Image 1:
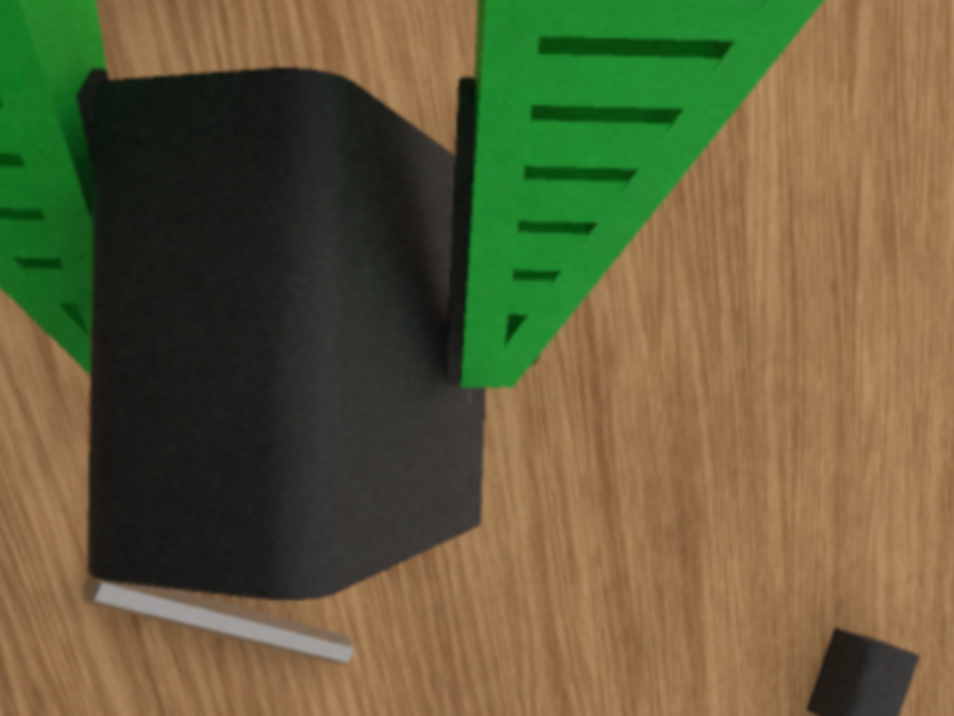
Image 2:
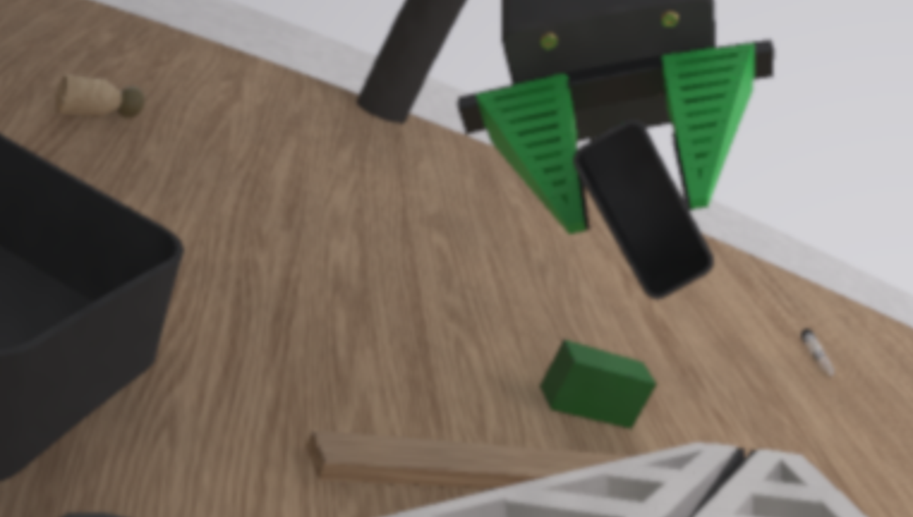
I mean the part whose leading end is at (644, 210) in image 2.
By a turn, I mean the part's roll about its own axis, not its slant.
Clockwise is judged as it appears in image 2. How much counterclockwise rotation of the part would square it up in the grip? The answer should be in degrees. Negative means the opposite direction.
-19
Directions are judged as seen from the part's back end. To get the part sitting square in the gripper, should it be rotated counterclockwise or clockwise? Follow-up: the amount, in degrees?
counterclockwise, 19°
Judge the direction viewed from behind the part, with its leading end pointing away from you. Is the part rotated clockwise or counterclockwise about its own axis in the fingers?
clockwise
